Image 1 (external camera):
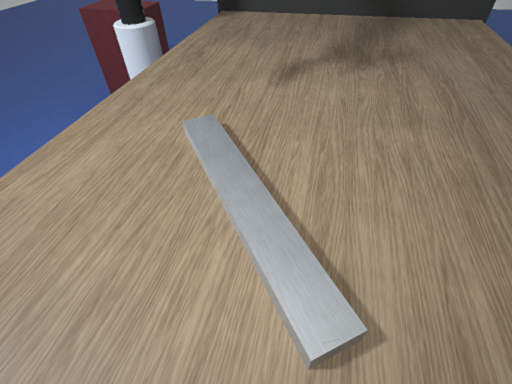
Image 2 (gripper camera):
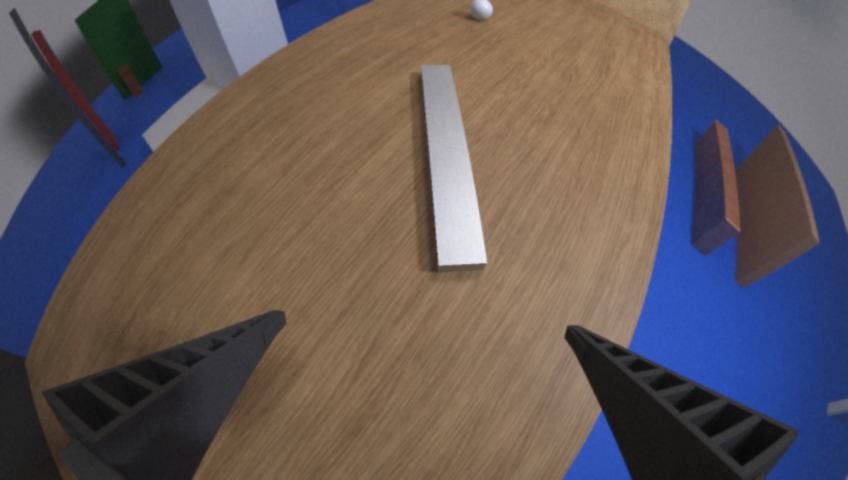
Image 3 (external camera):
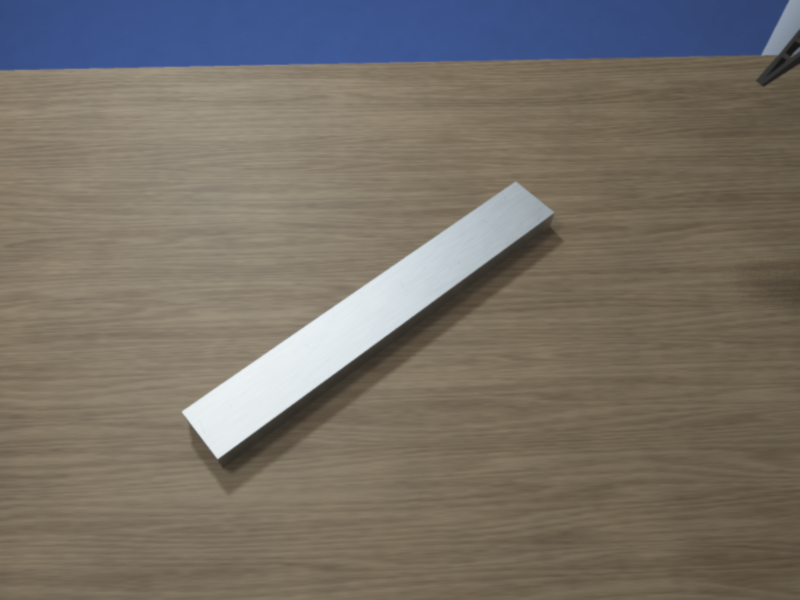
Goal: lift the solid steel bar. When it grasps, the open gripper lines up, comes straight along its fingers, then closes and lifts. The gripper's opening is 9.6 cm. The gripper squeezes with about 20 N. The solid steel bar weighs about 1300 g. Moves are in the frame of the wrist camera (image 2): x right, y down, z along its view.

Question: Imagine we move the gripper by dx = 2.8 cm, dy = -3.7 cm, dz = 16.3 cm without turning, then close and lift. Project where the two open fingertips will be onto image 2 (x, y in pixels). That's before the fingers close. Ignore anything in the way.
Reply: (401, 227) and (512, 233)

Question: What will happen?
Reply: It swings in the fingers, since they grip too far from its center of mass.
